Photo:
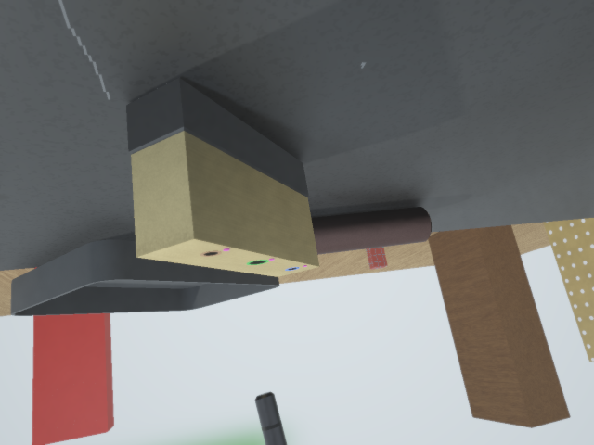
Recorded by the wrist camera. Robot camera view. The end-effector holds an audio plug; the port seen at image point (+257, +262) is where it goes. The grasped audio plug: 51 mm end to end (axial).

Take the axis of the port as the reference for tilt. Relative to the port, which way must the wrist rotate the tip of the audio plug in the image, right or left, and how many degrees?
Right, 7 degrees

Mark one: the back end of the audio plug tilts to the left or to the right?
right

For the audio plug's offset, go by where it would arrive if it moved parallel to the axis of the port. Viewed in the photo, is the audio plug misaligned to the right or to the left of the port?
Left

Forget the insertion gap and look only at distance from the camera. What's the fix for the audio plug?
Move it away from the camera.
